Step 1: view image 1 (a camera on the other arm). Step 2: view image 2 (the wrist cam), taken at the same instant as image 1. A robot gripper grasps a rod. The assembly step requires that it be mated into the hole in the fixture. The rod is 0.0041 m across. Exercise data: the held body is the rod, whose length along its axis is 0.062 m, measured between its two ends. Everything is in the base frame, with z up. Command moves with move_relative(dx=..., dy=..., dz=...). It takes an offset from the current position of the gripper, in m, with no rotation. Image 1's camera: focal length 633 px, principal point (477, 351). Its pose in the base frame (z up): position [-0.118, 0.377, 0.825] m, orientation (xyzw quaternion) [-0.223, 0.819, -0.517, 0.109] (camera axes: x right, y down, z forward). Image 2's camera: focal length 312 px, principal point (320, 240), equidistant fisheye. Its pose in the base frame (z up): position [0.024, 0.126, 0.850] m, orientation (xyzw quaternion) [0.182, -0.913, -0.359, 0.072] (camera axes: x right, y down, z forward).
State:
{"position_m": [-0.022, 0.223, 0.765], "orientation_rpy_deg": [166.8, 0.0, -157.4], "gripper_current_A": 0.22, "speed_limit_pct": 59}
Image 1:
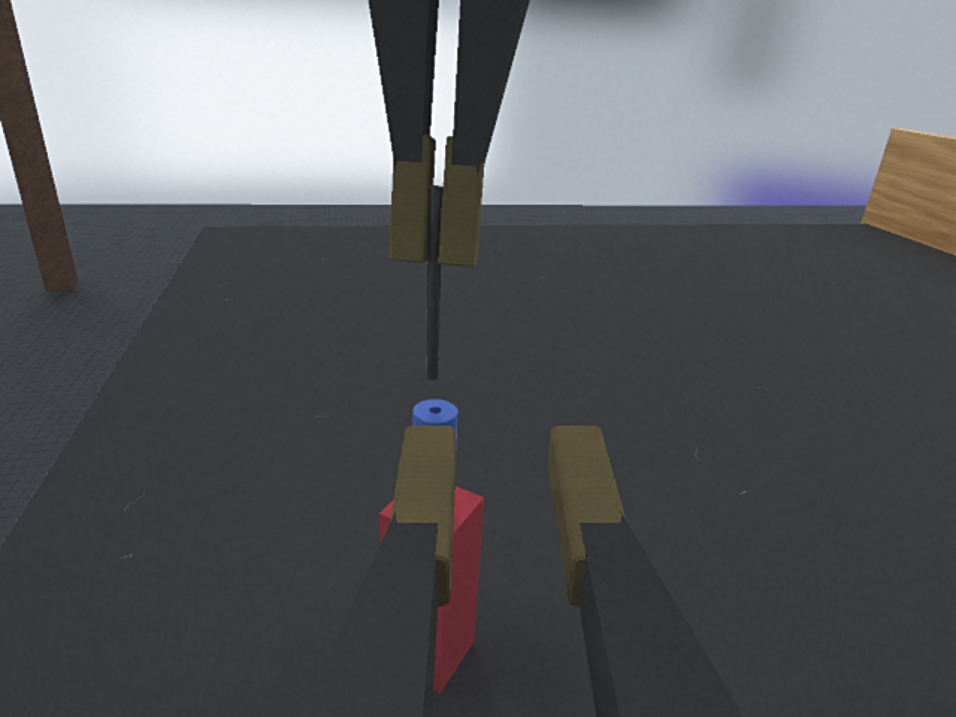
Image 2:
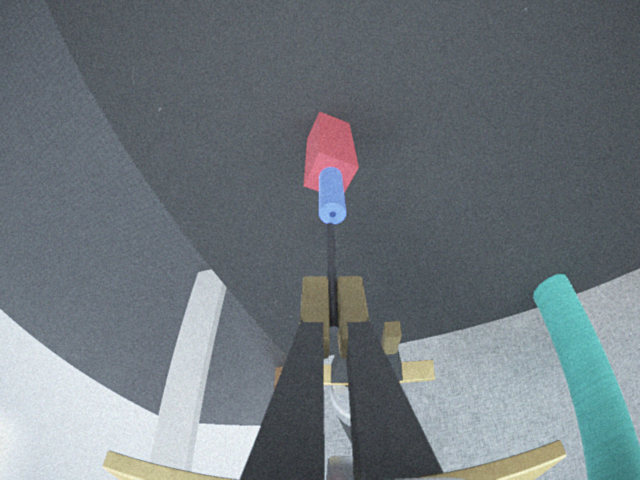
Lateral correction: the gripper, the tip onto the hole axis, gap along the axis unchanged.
move_relative(dx=-0.002, dy=0.001, dz=0.000)

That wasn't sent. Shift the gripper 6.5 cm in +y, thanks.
move_relative(dx=0.000, dy=0.065, dz=0.000)

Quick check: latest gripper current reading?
0.22 A
